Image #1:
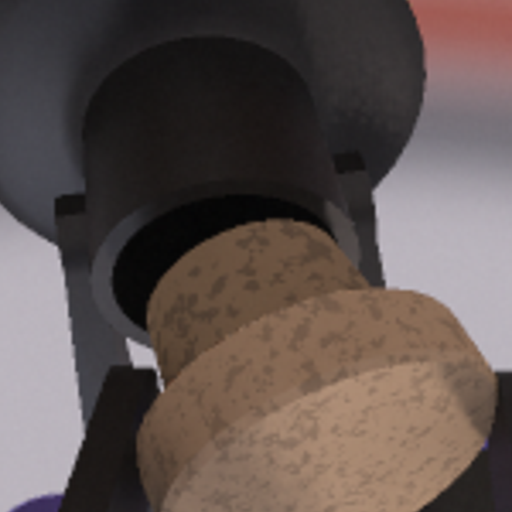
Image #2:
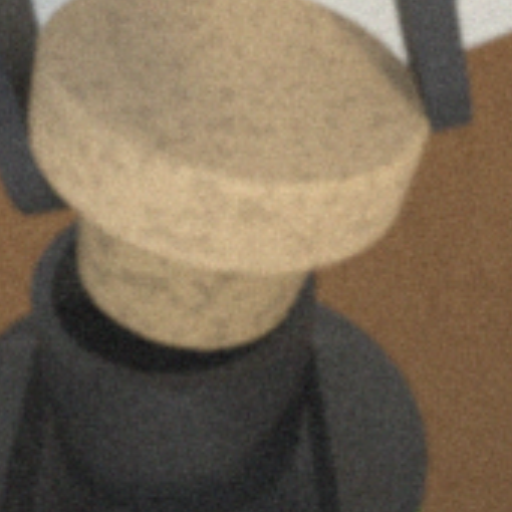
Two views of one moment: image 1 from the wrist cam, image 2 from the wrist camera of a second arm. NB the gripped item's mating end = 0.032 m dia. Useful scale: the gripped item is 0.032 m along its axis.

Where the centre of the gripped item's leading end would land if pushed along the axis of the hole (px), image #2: (188, 284)
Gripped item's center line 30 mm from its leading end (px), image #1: (336, 467)
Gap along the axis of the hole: 3.7 mm
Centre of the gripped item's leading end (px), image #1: (246, 296)
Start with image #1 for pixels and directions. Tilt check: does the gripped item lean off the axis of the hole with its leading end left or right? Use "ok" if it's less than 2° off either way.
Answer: Left
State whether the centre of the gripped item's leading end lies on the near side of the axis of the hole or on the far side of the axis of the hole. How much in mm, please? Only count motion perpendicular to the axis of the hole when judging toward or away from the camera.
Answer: Far side, 0.6 mm
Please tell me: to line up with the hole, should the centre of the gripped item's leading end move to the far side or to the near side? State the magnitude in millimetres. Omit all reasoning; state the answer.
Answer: Near side, 0.6 mm
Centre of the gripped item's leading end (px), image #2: (187, 264)
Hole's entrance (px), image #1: (227, 276)
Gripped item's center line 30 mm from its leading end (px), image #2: (236, 72)
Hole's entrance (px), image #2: (172, 281)
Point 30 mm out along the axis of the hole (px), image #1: (264, 456)
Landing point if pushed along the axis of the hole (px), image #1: (242, 276)
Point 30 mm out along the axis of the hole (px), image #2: (164, 93)
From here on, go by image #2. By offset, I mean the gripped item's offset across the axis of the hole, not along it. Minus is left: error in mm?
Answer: 2.1 mm
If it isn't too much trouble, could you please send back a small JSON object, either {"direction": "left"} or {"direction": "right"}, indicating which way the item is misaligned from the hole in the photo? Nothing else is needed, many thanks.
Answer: {"direction": "right"}
